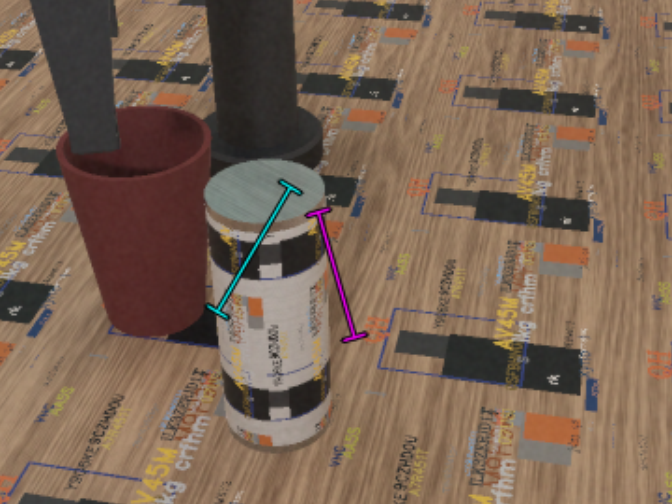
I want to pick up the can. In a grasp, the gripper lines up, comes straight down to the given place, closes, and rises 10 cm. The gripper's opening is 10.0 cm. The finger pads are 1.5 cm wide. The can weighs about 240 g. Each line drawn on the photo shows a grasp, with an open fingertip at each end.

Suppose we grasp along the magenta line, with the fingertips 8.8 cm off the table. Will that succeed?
No
